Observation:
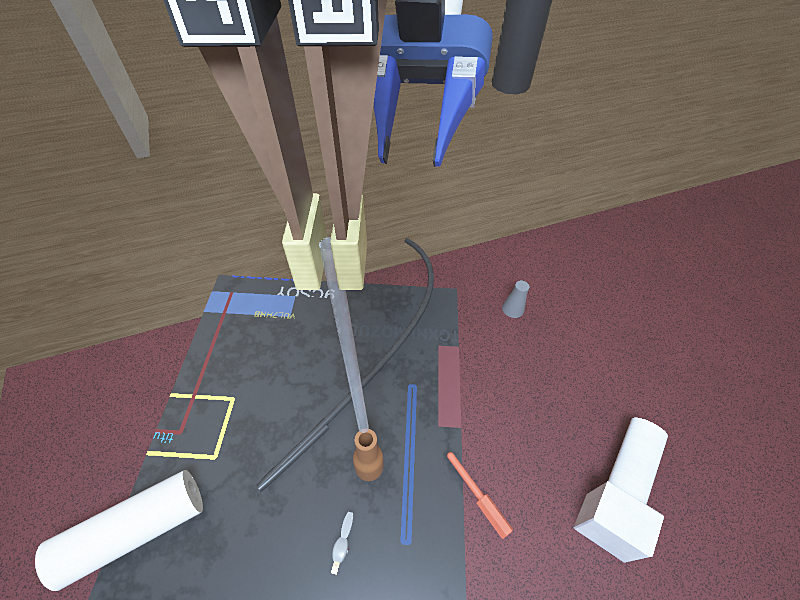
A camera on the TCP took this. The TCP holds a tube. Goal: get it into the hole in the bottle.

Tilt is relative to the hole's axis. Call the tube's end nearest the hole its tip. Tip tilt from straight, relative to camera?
3.1° toward the camera.

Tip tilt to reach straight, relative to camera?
3.1° away from the camera.

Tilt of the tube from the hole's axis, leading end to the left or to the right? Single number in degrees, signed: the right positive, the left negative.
+1.4

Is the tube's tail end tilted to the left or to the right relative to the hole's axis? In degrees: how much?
Left, 1.4 degrees
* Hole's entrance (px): x=365, y=439
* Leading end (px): x=363, y=428
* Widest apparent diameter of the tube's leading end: 10 px
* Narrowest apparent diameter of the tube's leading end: 10 px
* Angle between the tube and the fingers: 0.1 degrees
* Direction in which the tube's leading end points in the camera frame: [0.01, 0.63, 0.78]
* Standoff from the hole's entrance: 24 mm
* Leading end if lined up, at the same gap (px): x=364, y=427
